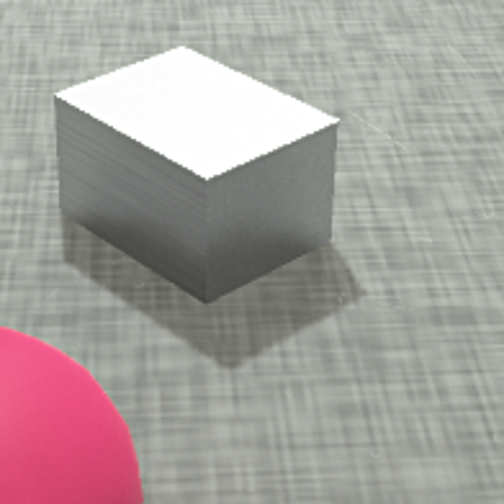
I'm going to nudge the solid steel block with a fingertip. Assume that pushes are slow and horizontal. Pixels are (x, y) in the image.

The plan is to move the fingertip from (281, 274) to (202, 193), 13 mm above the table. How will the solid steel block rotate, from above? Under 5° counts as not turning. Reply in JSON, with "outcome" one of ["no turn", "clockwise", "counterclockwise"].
{"outcome": "no turn"}
